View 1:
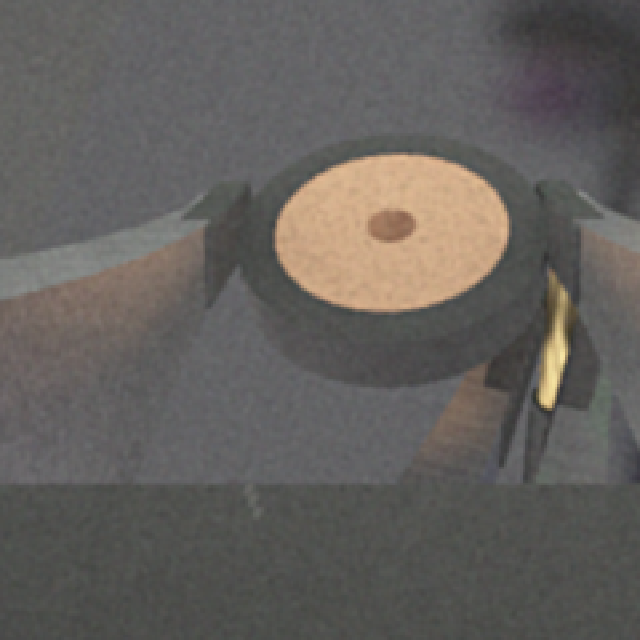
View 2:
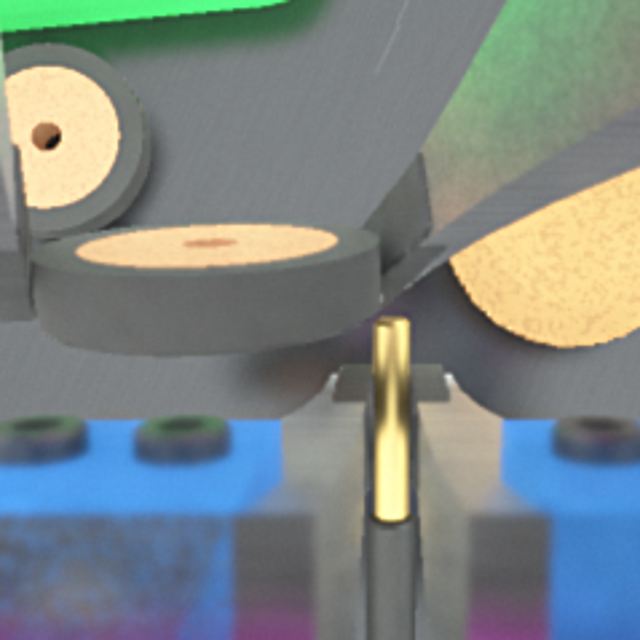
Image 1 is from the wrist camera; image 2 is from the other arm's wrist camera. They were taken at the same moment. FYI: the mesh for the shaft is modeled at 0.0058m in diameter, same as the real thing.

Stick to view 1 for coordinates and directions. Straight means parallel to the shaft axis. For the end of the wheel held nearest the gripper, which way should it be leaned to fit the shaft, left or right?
right
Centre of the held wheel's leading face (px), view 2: [214, 312]
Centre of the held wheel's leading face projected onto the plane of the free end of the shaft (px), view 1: [395, 289]
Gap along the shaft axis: 4 mm
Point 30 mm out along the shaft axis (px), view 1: [584, 117]
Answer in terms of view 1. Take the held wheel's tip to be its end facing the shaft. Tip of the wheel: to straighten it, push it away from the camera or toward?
Toward
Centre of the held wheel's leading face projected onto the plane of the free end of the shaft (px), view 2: [215, 337]
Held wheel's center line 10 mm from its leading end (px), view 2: [210, 244]
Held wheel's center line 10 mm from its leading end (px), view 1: [391, 226]
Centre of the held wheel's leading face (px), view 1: [395, 272]
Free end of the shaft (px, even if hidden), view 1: [567, 265]
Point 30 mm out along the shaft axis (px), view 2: [392, 127]
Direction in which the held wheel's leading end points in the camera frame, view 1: [0.06, 0.79, 0.62]
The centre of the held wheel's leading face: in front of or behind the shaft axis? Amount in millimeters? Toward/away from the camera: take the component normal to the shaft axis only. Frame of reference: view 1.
In front, 8 mm
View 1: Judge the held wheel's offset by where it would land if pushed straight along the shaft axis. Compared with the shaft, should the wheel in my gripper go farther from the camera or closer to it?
It should go farther from the camera.
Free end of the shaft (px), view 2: [392, 319]
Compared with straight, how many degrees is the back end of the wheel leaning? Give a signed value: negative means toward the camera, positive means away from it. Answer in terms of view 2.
-2.1°
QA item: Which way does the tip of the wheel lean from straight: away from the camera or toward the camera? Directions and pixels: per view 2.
The tip leans 2.1° away from the camera.
